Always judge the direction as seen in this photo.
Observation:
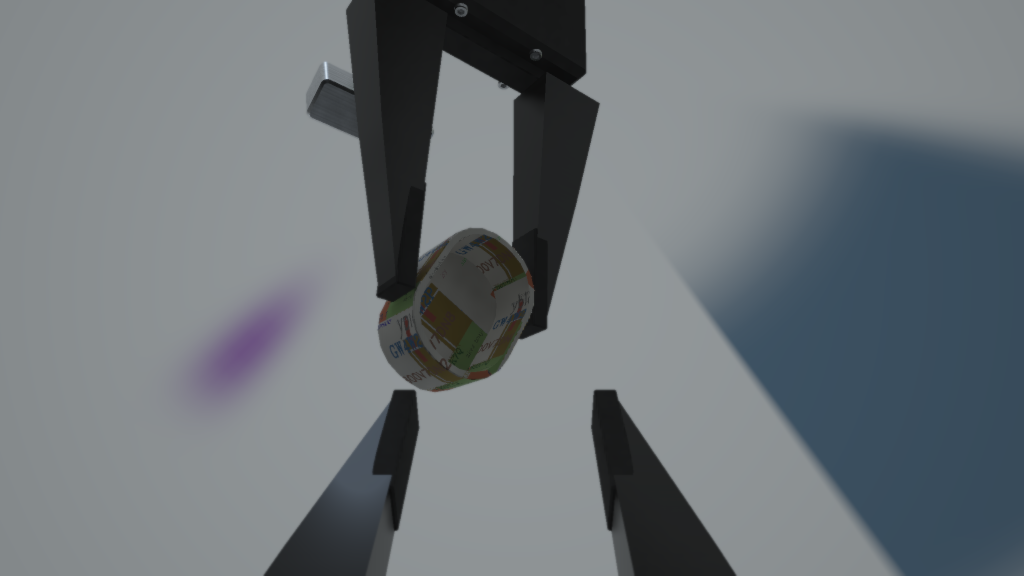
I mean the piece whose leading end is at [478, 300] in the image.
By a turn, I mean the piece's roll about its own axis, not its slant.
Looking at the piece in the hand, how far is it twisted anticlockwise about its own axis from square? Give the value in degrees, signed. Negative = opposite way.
-26
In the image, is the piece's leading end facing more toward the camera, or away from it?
Toward
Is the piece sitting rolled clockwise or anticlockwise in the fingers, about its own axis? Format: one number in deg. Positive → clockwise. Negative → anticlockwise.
26
